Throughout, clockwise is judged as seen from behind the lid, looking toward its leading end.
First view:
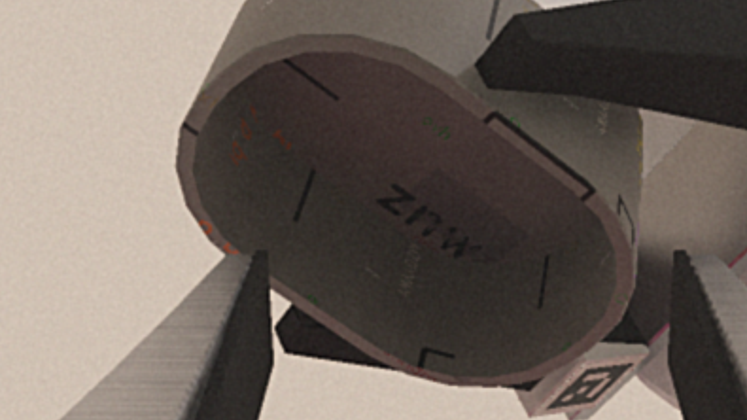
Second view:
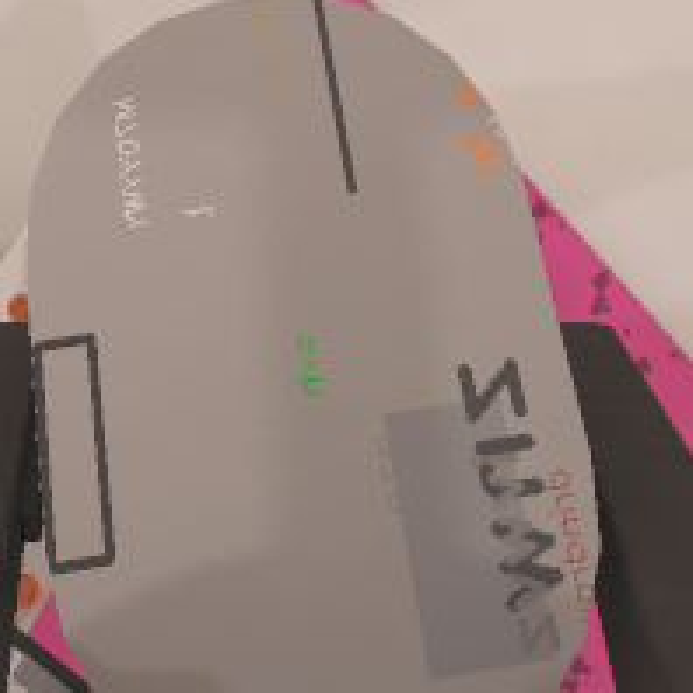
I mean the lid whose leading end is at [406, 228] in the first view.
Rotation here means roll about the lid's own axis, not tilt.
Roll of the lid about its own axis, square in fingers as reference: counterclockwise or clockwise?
Counterclockwise
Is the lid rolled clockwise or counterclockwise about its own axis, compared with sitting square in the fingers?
Counterclockwise
